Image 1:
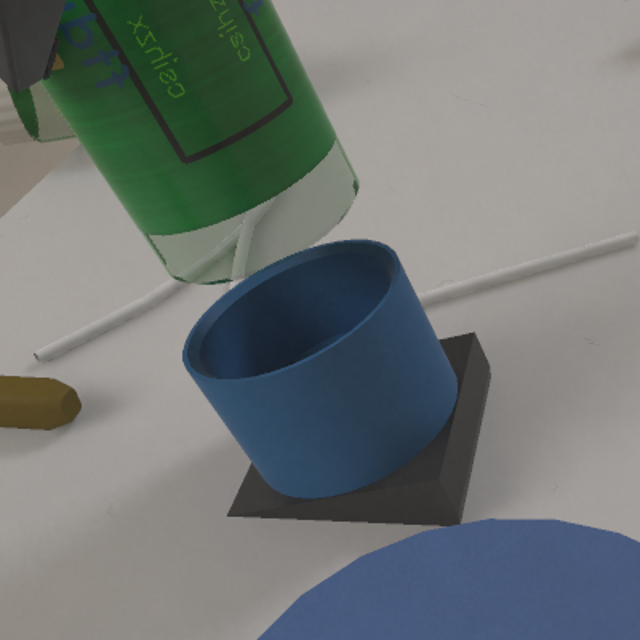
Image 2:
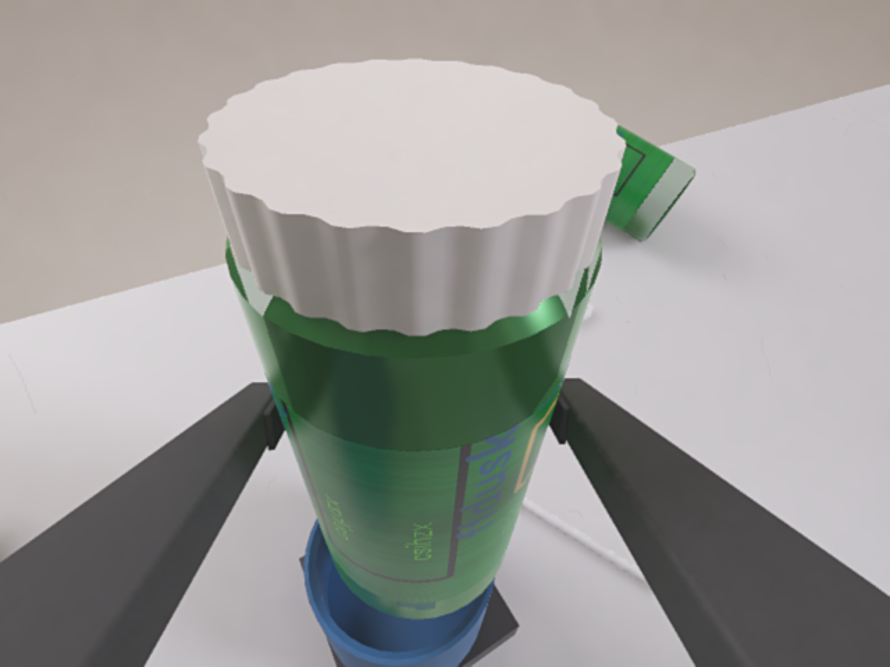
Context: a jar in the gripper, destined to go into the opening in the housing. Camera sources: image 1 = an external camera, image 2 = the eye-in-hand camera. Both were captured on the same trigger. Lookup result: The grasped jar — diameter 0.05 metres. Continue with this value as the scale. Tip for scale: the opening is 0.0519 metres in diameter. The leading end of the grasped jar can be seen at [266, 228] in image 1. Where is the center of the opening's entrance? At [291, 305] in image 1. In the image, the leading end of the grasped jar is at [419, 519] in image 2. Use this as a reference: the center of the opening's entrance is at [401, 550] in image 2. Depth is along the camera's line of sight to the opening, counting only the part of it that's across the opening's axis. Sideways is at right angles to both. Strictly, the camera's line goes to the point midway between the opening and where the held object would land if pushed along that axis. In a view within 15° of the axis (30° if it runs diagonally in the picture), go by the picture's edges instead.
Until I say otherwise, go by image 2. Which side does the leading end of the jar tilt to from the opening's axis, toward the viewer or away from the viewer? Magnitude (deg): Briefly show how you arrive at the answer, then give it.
Leading end at [419, 519]
50 mm back along its center line: [418, 416]
If it were straight, that would be at [418, 416]
The difference has a component of 0.0 px away from the viewer
At about 4.05 px/mm, that's 0.0 / 4.05 = 0.0 mm
Its tail end leans asin(0.0 / 50) = 0° that way
Final answer: 0 degrees
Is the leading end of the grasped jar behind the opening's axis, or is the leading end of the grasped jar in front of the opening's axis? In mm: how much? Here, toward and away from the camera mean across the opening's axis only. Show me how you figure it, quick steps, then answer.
Image 2: leading end at [419, 519], opening at [401, 550]
Image 1: leading end at [266, 228], opening at [291, 305]
Let g be the gap along the axis, d the offset away from image 2's camera, and s the offset to the right in image 2
s ≈ 5.7 mm
In image 2 it looks 7.1 mm out along the axis: 0.35 g + 0.94 d - 0.05 s = 7.1
In image 1 it looks 18.8 mm out along the axis: 0.91 g + 0.36 d + 0.23 s = 18.8
Solving: g = 18.9 mm, d = 0.8 mm
Final answer: behind, 0.8 mm
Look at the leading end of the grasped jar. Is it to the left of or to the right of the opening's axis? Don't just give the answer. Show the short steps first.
Leading end at [419, 519], opening at [401, 550]
Gap along the axis ≈ 19.1 mm
Pushed straight in, it lands at [419, 545]
Its miss has a component of 18.6 px to the right
Scale that way ≈ 3.26 px/mm
Offset = 18.6 / 3.26 = 5.7 mm
Final answer: right
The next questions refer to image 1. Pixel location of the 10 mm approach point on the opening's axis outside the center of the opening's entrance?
[271, 272]
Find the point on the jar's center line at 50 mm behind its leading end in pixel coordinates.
[151, 27]
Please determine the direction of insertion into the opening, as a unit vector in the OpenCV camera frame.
[0.31, 0.75, 0.59]
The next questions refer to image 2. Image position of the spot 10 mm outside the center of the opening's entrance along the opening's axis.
[400, 537]
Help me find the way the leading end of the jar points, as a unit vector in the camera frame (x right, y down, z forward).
[-0.03, 0.71, 0.70]
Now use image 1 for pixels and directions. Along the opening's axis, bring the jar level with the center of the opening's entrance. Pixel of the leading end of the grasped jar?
[303, 291]
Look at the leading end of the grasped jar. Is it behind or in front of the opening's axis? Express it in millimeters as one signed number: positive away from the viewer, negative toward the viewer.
+3.8
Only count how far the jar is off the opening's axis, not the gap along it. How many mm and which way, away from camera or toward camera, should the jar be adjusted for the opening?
3.8 mm toward the camera.
